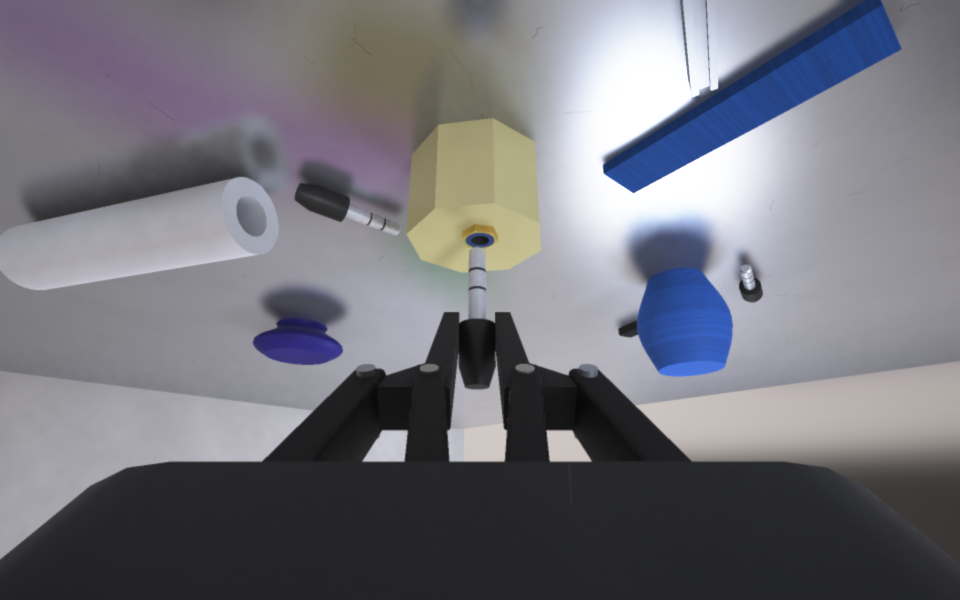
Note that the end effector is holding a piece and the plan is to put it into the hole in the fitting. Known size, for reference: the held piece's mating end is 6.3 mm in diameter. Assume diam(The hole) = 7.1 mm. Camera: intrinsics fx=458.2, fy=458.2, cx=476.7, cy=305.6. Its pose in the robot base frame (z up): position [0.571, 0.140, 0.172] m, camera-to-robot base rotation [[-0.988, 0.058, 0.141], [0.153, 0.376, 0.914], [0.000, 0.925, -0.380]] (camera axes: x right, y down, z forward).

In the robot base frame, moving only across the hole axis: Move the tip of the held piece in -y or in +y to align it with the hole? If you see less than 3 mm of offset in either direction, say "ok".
+y

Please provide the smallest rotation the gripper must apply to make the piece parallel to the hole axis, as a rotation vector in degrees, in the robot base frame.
[1, 0, 0]

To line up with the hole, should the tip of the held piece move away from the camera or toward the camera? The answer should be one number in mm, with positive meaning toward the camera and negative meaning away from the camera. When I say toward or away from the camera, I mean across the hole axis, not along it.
-3.9

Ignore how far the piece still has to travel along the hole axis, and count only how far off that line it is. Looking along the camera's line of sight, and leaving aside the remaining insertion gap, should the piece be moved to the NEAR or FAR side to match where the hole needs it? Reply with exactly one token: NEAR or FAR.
FAR

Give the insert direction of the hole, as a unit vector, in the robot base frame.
[0.00, 0.00, -1.00]

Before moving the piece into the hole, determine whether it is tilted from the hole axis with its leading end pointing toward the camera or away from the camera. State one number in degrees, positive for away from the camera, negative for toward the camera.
-1

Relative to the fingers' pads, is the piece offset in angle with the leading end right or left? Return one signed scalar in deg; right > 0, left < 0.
0

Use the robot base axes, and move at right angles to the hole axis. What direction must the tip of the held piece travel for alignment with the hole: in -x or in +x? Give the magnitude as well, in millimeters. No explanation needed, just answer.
-x, 0.5 mm

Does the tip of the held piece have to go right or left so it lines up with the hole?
right

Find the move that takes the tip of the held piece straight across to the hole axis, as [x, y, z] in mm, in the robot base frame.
[-0.5, 4.0, 0.0]

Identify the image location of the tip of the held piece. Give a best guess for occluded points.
(477, 249)

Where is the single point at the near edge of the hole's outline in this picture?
(480, 235)

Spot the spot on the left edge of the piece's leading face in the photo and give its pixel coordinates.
(471, 249)

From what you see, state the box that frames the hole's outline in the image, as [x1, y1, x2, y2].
[471, 235, 489, 244]

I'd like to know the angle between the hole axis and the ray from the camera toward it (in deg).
60°

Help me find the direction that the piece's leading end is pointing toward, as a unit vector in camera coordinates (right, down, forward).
[0.00, -0.93, 0.37]

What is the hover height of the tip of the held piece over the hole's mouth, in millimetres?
6.2 mm

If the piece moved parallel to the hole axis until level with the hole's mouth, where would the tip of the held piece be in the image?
(477, 235)

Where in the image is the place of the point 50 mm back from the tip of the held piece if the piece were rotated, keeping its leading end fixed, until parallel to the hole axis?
(477, 380)
